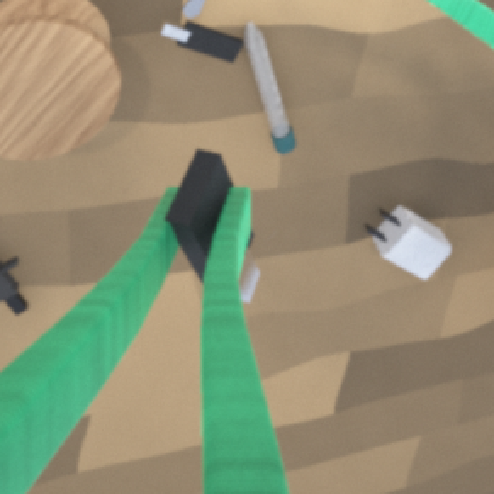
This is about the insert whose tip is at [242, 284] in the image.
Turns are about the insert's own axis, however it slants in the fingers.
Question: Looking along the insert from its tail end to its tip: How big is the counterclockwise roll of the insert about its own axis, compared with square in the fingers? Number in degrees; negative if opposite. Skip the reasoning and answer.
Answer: -17
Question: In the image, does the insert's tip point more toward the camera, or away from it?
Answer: Away
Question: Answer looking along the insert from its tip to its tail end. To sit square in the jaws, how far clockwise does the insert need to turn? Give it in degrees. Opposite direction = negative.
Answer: 17
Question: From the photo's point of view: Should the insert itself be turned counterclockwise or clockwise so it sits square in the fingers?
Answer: Counterclockwise
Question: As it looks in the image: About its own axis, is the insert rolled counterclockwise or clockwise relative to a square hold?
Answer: Clockwise
